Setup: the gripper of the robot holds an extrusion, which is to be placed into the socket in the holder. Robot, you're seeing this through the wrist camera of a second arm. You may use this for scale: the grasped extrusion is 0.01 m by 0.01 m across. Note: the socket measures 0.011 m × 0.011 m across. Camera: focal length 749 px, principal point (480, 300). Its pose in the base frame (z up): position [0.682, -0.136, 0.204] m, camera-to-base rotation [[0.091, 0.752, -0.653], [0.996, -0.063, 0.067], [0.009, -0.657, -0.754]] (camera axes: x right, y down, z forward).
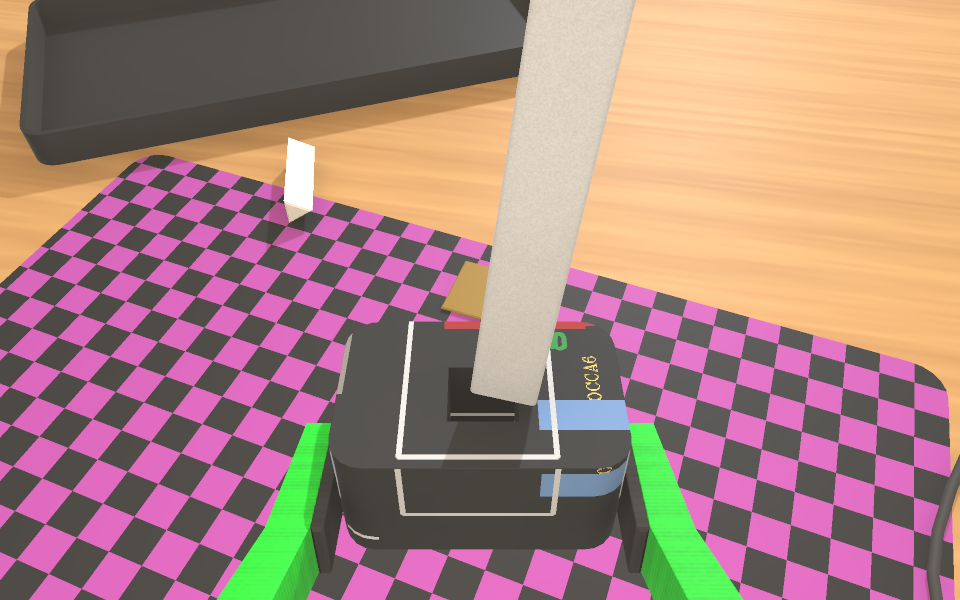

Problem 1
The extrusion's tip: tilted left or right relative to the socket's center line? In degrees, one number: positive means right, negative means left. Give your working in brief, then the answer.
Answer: Tip at (507, 375)
50 mm back along its center line: (570, 64)
If it were straight, that would be at (519, 63)
The difference has a component of 51.0 px right
At about 9.3 px/mm, that's 51.0 / 9.3 = 5.5 mm
Its rear end leans asin(5.5 / 50) = 6° that way, so its tip points left
Answer: -6

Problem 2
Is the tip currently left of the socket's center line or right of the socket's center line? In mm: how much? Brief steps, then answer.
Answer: Tip at (507, 375), socket at (482, 393)
Gap along the axis ≈ 4.1 mm
Pushed straight in, it lands at (507, 393)
Its miss has a component of 24.4 px right
Scale that way ≈ 6.41 px/mm
Offset = 24.4 / 6.41 = 3.8 mm
Answer: 3.8 mm right

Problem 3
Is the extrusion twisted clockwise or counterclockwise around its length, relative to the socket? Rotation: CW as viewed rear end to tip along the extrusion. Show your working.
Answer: Across its tip, its midline runs from (475, 368) to (540, 382)
Matched to the socket, that would run from (475, 372) to (540, 377)
So it's rolled about 11° clockwise
Answer: Clockwise

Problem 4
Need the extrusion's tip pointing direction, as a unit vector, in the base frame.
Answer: [0.11, -0.11, -0.99]

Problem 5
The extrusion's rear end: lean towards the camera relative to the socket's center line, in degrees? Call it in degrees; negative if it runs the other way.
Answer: -1

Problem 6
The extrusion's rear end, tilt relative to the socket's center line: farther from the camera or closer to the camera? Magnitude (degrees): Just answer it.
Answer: 1 degree farther

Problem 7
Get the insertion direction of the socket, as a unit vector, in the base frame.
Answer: [0.11, 0.00, -0.99]

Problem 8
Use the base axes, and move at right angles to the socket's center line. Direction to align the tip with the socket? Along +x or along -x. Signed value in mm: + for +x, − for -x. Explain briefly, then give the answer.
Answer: Move right ≈ -3.8 mm, along [0.12, 0.99, 0.01]
Move farther from the camera ≈ -0.2 mm, along [-0.99, 0.12, -0.11]
x: -3.8 × 0.12 + -0.2 × -0.99 = -0.3 mm
Answer: -0.3

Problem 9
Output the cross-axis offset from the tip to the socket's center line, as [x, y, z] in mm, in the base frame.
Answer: [-0.2, -3.8, 0.0]
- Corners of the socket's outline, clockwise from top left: (448, 367), (516, 367), (519, 421), (446, 421)
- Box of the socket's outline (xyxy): [446, 367, 519, 421]
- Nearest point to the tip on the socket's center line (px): (482, 375)
